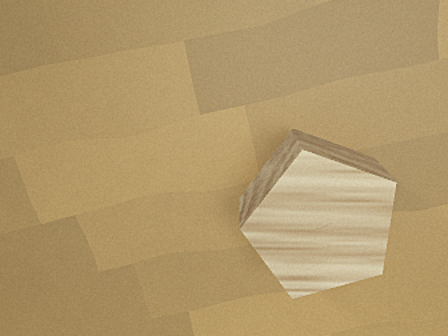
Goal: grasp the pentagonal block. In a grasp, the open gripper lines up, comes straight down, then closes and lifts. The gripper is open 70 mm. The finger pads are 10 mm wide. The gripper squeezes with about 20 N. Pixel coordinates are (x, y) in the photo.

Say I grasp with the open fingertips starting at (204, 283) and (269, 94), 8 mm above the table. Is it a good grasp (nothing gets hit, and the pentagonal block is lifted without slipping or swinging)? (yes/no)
no
